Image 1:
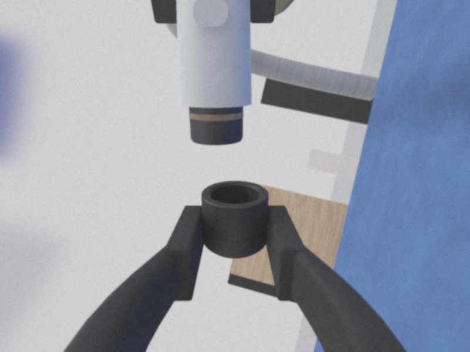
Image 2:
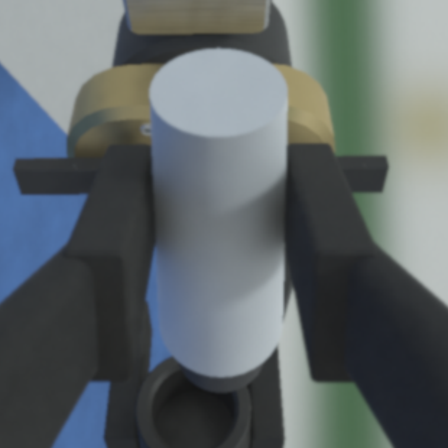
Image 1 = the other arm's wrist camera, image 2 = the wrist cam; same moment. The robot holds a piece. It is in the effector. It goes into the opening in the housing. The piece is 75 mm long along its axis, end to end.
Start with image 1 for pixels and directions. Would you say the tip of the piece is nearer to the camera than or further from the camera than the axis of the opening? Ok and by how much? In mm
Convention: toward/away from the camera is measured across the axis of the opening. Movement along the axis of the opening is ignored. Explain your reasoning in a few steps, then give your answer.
Image 1: tip at (217, 139), opening at (234, 192)
Image 2: tip at (220, 349), opening at (193, 405)
Let g be the gap along the axis, d the offset away from image 1's camera, and s the offset to the right in image 1
s ≈ -6.9 mm
In image 1 it looks 20.0 mm out along the axis: 0.92 g + 0.4 d + 0.01 s = 20.0
In image 2 it looks 10.4 mm out along the axis: 0.43 g - 0.9 d + 0.05 s = 10.4
Solving: g = 22.4 mm, d = -1.3 mm
Final answer: Nearer, 1.3 mm
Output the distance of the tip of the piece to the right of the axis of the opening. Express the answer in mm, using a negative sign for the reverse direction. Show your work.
Tip at (217, 139), opening at (234, 192)
Gap along the axis ≈ 22.4 mm
Pushed straight in, it lands at (218, 193)
Its miss has a component of 16.7 px to the left
Scale that way ≈ 2.43 px/mm
Offset = 16.7 / 2.43 = 6.9 mm
Final answer: -6.9
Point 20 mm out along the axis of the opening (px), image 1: (234, 145)
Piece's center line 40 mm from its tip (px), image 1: (214, 20)
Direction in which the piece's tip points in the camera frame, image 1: [0.00, 0.94, 0.34]
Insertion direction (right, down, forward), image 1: [0.00, 0.94, 0.34]
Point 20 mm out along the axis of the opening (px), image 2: (190, 361)
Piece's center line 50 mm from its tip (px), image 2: (219, 197)
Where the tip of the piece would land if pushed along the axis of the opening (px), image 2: (221, 399)
